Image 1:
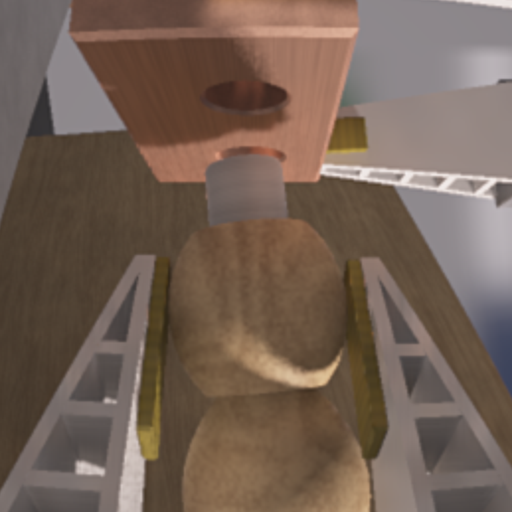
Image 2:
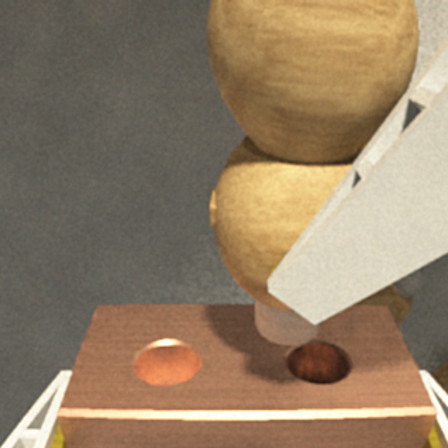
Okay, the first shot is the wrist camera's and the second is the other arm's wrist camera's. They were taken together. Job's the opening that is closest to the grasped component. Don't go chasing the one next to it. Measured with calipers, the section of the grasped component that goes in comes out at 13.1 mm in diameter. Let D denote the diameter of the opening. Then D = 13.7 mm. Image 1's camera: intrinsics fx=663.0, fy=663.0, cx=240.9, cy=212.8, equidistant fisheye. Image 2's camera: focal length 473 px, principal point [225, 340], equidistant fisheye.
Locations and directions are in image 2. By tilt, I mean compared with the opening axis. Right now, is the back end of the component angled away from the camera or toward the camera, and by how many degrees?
Toward the camera, 6 degrees
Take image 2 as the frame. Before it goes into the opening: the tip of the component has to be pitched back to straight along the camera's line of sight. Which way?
Toward the lens
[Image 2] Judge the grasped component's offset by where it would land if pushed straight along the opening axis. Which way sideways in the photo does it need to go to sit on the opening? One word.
right
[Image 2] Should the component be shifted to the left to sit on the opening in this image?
No
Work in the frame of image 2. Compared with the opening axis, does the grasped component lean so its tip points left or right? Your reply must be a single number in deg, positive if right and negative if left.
-1
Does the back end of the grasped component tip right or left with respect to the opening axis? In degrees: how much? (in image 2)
right, 1 degree
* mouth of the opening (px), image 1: [245, 99]
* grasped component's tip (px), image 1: [243, 166]
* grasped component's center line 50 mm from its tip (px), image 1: [273, 466]
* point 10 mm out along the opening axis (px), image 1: [245, 157]
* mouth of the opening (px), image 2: [318, 361]
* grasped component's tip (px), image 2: [287, 323]
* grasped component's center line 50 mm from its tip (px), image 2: [310, 67]
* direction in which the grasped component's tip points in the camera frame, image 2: [0.00, 0.73, 0.69]
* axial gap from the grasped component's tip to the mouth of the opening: 9.2 mm
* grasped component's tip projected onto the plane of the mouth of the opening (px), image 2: [284, 359]
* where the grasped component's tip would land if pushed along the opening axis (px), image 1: [243, 115]
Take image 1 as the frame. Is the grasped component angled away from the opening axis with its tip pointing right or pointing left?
left
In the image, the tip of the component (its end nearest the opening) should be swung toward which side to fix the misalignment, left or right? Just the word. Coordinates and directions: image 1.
right
